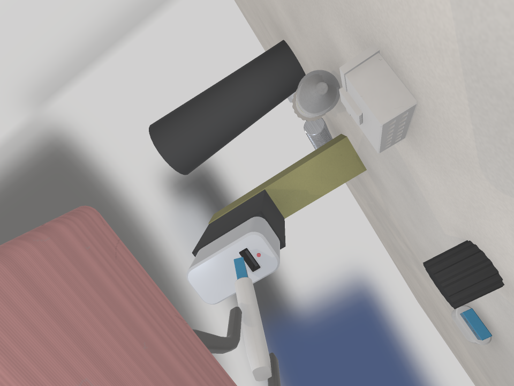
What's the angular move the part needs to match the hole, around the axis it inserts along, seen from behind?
24 degrees counterclockwise

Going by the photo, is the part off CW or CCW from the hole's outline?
It's off 24° CW.

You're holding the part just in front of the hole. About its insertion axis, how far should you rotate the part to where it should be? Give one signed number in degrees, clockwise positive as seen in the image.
-24°

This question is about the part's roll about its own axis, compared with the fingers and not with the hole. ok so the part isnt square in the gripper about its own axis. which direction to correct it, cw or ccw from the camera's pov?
ccw

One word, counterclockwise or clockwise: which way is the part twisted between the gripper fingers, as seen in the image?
clockwise

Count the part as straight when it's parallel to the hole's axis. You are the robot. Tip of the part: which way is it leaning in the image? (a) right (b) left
b

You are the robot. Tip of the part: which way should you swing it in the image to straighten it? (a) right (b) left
a

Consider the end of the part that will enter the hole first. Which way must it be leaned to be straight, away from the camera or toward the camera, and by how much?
Away from the camera, 24°

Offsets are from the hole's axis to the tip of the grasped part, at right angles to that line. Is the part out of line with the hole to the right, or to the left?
left
